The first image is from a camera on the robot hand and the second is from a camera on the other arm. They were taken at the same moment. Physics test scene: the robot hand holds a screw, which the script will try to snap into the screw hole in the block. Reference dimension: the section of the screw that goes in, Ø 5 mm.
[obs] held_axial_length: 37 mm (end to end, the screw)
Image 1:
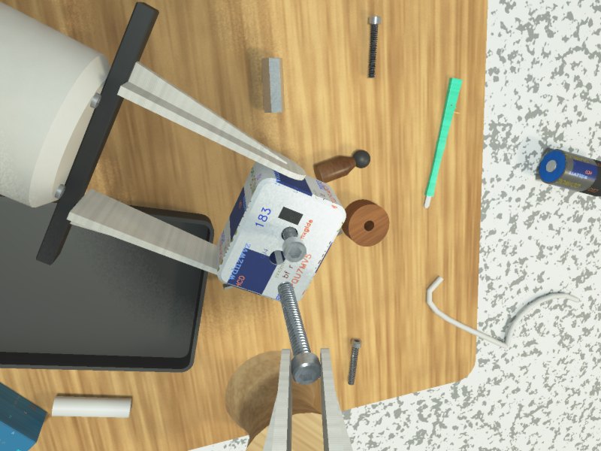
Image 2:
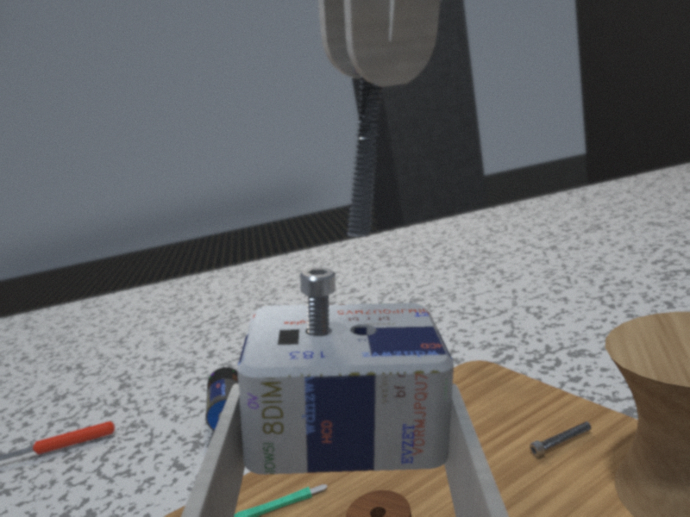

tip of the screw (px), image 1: [285, 287]
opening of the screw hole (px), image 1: [277, 257]
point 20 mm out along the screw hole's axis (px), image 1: [284, 287]
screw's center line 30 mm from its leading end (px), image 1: [302, 356]
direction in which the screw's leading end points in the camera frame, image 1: [-0.18, -0.51, 0.84]
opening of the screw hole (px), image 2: [363, 329]
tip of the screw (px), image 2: [358, 235]
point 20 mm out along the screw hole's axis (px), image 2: [363, 244]
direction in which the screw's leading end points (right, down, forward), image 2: [-0.07, 0.97, 0.23]
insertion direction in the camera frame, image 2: [0.00, 0.95, 0.31]
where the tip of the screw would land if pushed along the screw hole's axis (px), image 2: [358, 331]
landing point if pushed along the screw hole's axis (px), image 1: [277, 254]

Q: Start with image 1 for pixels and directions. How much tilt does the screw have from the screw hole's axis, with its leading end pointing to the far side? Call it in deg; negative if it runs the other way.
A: -6

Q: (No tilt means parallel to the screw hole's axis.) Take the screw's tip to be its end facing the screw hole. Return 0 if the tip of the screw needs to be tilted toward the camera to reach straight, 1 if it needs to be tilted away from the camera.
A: 1

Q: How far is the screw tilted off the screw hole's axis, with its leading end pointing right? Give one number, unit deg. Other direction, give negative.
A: -1

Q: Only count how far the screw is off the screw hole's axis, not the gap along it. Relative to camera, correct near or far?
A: Far

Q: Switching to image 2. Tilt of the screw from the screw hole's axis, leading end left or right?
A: left

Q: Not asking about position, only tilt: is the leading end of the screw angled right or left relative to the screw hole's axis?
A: left
